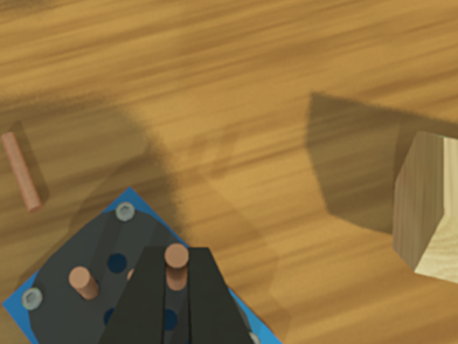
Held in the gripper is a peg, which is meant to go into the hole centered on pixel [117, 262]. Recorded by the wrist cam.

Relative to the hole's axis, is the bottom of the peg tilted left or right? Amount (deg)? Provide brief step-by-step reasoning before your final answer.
Bottom at (176, 280)
20 mm back along its center line: (176, 263)
If it were straight, that would be at (177, 264)
The difference has a component of 0.2 px left
At about 4.53 px/mm, that's 0.2 / 4.53 = 0.0 mm
Its rear end leans asin(0.0 / 20) = 0° that way
Answer: 0°
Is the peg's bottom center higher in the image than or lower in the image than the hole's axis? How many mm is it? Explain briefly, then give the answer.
Bottom at (176, 280), hole at (117, 262)
Gap along the axis ≈ 9.7 mm
Pushed straight in, it lands at (176, 286)
Its miss has a component of 24.2 px toward the bottom of the picture
Scale that way ≈ 3.87 px/mm
Offset = 24.2 / 3.87 = 6.3 mm
Answer: Lower, 6.3 mm
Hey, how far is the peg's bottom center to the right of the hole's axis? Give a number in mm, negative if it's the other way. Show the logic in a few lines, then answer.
Bottom at (176, 280), hole at (117, 262)
Gap along the axis ≈ 9.7 mm
Pushed straight in, it lands at (176, 286)
Its miss has a component of 59.7 px right
Scale that way ≈ 3.68 px/mm
Offset = 59.7 / 3.68 = 16.2 mm
Answer: 16.2
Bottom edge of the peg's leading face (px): (176, 290)
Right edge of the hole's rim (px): (126, 262)
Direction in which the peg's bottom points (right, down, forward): [0.03, 0.50, 0.86]
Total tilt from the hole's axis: 0°
